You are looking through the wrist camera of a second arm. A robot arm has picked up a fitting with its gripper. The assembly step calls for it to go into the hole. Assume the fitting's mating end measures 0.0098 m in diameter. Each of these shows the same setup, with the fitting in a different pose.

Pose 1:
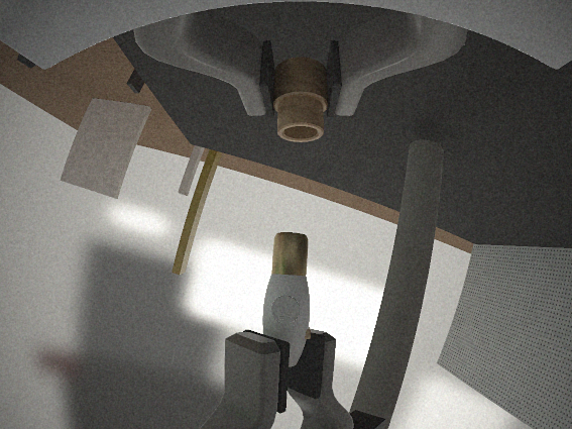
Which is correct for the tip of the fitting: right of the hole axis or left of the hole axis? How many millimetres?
Left, 3 mm
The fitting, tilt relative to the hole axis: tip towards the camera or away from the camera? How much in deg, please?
Away, 7 degrees

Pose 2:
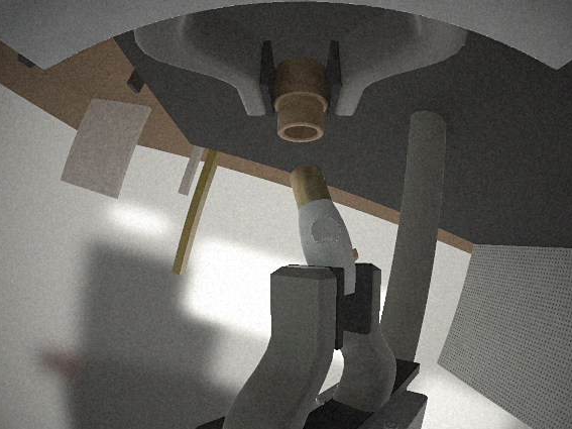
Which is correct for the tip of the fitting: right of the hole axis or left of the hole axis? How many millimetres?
Right, 1 mm
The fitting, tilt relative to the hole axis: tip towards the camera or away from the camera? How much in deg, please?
Away, 12 degrees
